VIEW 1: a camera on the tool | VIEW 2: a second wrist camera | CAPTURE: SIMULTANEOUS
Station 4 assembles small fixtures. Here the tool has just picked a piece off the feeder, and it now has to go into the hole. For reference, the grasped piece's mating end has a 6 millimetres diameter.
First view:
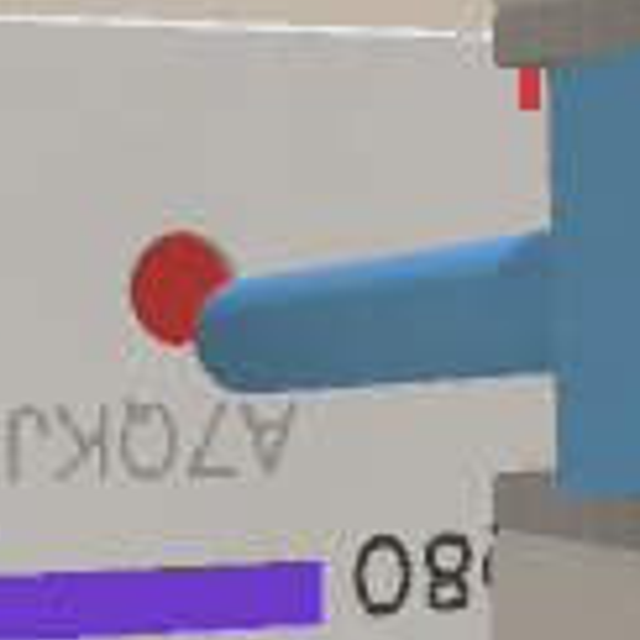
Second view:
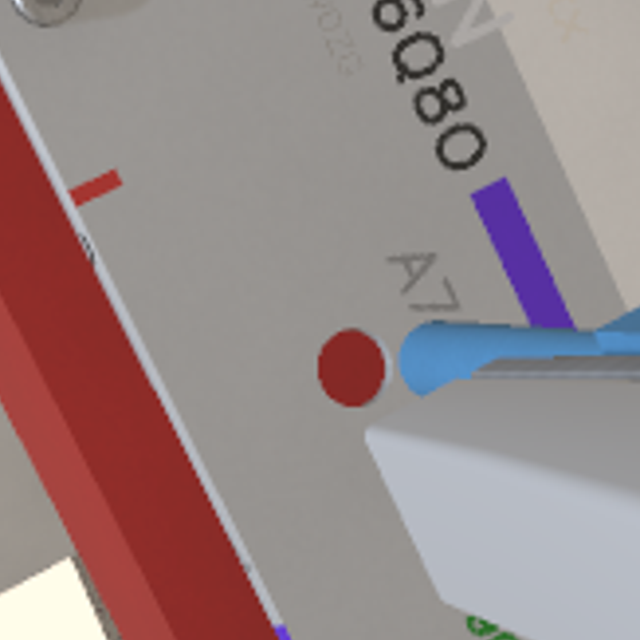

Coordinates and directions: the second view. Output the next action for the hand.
Tilt the piece's rear end 4° toward the top of the picture and 2° away from the viewer, pivoting on its tip. Shift the piece 0.003 m toward the viewer. Then guide it straight in.
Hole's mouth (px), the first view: (184, 289)
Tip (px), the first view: (248, 336)
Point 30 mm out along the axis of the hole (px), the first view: (416, 292)
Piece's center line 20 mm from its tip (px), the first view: (394, 319)
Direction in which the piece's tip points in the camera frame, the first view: [-0.45, 0.06, 0.89]
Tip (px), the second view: (436, 360)
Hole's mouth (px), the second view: (355, 367)
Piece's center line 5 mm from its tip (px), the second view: (459, 362)
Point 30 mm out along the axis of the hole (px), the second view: (500, 356)
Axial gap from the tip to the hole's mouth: 0.011 m
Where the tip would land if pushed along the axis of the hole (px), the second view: (385, 364)
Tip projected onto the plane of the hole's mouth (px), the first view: (169, 332)

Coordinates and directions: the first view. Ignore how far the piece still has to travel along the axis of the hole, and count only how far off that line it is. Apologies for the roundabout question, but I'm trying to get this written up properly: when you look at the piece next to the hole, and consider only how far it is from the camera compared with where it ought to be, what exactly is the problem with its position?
It's too close to the camera

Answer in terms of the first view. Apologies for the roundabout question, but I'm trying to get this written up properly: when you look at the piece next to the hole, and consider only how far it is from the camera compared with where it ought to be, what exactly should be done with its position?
Move it farther from the camera
